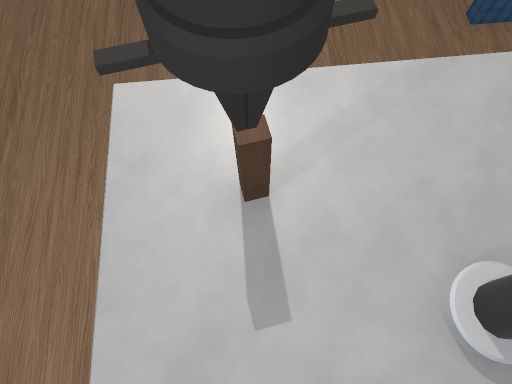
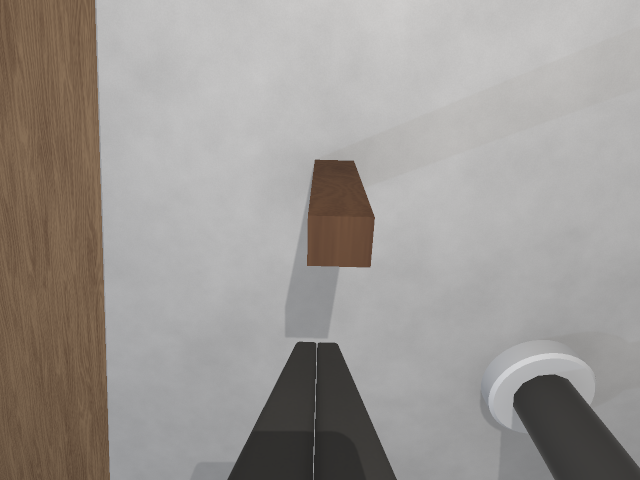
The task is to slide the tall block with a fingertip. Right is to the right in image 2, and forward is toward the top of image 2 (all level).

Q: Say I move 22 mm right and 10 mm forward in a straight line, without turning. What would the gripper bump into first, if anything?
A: Nothing
